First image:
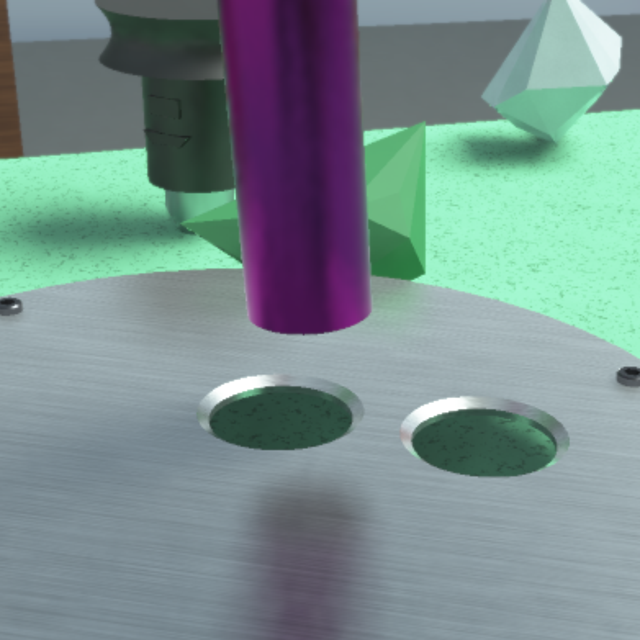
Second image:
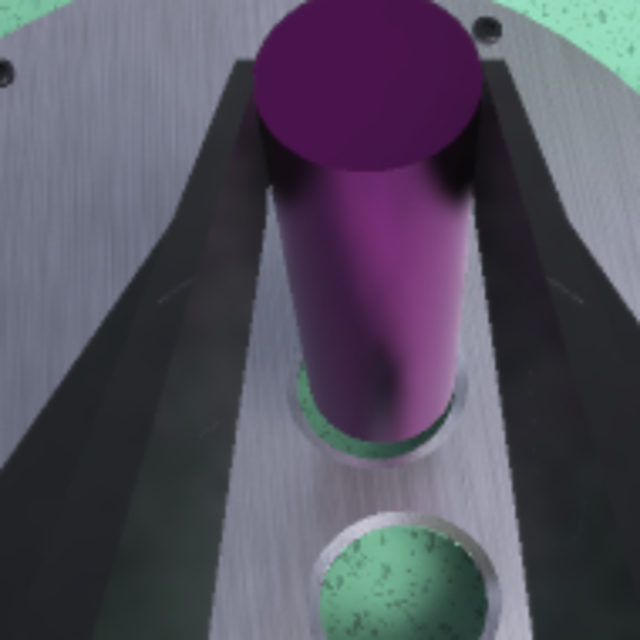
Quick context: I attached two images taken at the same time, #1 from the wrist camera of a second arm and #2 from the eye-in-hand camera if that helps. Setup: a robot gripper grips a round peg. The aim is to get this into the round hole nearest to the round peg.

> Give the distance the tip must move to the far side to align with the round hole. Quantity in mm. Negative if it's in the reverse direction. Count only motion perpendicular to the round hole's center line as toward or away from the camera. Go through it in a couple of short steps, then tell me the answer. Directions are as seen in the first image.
The first image: tip at (310, 309), round hole at (281, 410)
The second image: tip at (381, 374), round hole at (376, 381)
Let g be the gap along the axis, d the offset away from the first image's camera, and s the offset to the right in the first image
s ≈ 5.3 mm
In the first image it looks 17.2 mm out along the axis: 0.89 g + 0.46 d - 0.01 s = 17.2
In the second image it looks 0.7 mm across the axis (right is positive): 0.92 d + 0.39 s = 0.7
Solving: g = 20.2 mm, d = -1.5 mm
Answer: 1.5
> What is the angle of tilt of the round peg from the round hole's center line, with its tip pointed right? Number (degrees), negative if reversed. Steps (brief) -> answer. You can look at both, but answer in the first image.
Tip at (310, 309)
30 mm back along its center line: (297, 137)
If it were straight, that would be at (309, 137)
The difference has a component of 12.0 px left
At about 6.25 px/mm, that's 12.0 / 6.25 = 1.9 mm
Its tail end leans asin(1.9 / 30) = 4° that way, so its tip points right
Answer: 4
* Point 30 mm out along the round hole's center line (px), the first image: (278, 252)
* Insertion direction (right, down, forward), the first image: [-0.04, 0.89, 0.46]
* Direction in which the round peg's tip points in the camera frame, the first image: [0.02, 0.88, 0.47]
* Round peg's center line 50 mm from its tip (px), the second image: (373, 206)
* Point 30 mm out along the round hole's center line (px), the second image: (377, 316)
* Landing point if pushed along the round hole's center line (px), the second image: (380, 413)
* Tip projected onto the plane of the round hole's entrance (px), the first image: (310, 413)
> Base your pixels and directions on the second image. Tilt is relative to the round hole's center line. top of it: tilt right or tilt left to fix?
right
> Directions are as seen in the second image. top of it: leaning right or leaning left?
left
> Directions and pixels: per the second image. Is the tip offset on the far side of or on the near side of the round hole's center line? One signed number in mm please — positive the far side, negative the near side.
-5.4
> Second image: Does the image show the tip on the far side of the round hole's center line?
No
